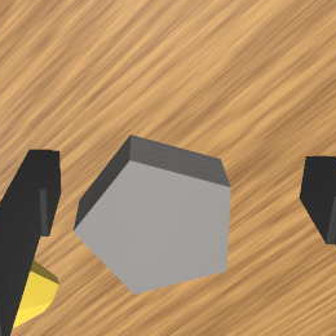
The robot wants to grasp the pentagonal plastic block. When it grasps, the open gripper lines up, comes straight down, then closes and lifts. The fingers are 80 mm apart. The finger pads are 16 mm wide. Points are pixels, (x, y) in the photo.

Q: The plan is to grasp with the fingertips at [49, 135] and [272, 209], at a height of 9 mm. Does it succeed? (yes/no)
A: yes
